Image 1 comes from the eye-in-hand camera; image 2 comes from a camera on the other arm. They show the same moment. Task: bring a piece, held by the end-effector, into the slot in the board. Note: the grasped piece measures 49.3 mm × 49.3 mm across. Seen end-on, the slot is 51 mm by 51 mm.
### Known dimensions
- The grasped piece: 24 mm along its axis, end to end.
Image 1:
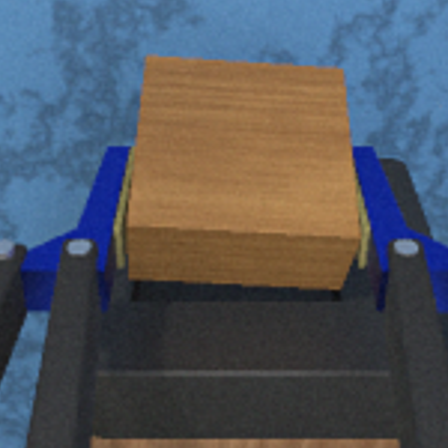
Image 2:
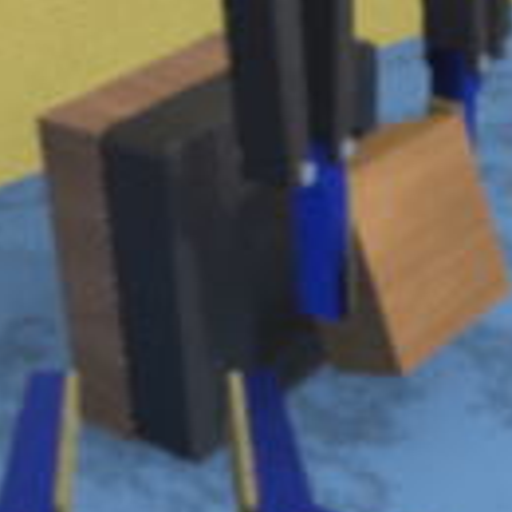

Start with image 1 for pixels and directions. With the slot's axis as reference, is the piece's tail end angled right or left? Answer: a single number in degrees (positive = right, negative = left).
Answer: +4.7
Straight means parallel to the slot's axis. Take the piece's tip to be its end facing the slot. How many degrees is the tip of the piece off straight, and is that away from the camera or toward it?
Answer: 21.1°, away from the camera
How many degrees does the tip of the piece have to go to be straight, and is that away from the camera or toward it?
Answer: 21.1°, toward the camera
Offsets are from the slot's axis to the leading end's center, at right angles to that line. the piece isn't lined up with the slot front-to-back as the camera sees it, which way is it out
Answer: forward, toward the camera
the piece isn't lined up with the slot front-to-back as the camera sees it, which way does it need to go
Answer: back, away from the camera
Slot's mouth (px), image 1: [235, 237]
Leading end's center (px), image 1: [236, 196]
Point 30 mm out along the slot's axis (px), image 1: [236, 140]
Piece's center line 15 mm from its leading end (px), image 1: [241, 161]
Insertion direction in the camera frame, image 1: [0.00, 0.86, 0.50]
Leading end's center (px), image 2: [363, 244]
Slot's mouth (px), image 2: [310, 246]
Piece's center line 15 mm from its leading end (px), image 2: [407, 241]
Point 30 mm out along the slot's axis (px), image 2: [406, 277]
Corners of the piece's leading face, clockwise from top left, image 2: [270, 189], [391, 121], [444, 292], [332, 374]
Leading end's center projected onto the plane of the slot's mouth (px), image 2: [309, 227]
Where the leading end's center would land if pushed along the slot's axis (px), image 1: [236, 250]
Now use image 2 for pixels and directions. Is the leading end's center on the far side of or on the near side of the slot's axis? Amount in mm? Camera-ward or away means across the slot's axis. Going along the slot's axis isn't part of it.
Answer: Near side, 3.2 mm
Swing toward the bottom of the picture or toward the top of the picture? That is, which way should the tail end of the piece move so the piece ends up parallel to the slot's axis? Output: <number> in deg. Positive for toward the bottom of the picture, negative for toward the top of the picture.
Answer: +15.0
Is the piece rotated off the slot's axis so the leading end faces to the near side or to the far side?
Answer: Far side
